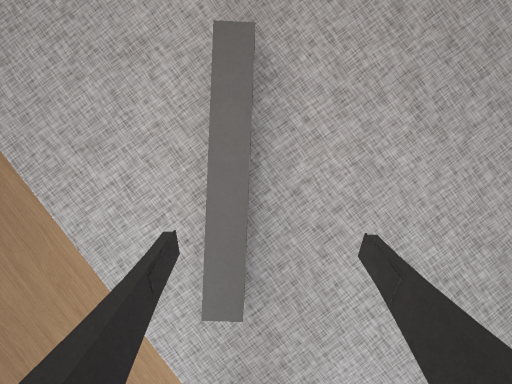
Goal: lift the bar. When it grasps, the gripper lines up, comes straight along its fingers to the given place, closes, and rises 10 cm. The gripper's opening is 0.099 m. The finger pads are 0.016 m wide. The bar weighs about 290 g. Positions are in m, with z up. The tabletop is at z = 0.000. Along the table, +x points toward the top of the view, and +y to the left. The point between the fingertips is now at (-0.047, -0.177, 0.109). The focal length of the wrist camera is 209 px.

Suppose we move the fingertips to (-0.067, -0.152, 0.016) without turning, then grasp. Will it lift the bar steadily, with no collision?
Yes.

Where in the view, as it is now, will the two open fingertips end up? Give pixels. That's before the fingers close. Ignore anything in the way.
(187, 238) and (287, 240)

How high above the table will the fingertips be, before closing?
0.016 m

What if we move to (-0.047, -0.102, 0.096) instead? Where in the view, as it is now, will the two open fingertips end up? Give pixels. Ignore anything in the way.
(59, 236) and (225, 239)

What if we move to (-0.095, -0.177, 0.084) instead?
(192, 304) and (340, 306)
